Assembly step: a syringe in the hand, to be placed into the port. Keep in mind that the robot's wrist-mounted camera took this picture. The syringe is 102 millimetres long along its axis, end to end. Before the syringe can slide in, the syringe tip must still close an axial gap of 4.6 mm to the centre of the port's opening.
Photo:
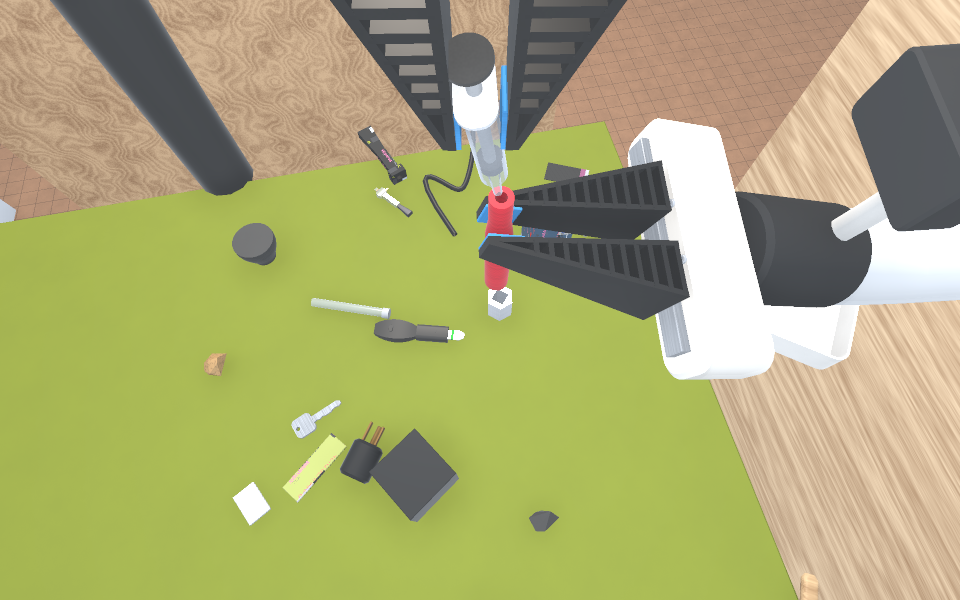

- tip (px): [497, 191]
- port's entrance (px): [501, 197]
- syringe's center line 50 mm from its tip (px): [487, 144]
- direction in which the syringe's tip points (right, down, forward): [0.11, 0.13, 0.99]
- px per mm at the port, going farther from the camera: 1.9
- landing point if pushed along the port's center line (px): [497, 196]
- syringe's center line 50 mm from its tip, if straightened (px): [501, 119]
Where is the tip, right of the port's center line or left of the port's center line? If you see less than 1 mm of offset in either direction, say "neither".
left
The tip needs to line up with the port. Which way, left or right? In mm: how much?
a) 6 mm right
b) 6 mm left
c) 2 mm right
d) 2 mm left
c
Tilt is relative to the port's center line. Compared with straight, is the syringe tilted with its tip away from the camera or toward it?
It's tilted with its tip away from the camera.
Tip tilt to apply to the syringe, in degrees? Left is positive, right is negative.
+5°
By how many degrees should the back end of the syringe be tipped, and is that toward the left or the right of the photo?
5°, toward the right.
